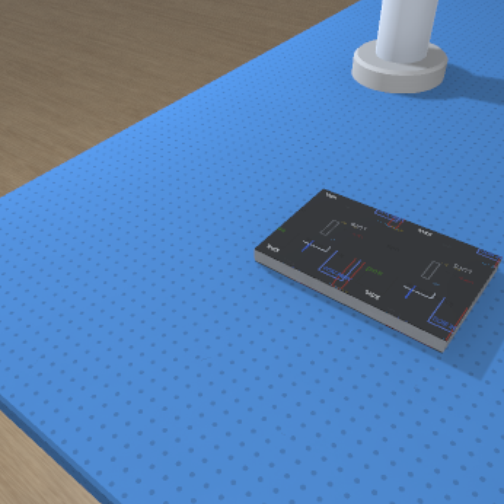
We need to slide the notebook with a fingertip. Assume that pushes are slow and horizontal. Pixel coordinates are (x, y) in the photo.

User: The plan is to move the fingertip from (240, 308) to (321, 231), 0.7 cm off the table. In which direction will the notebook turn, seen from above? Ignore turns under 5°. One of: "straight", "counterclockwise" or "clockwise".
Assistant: clockwise
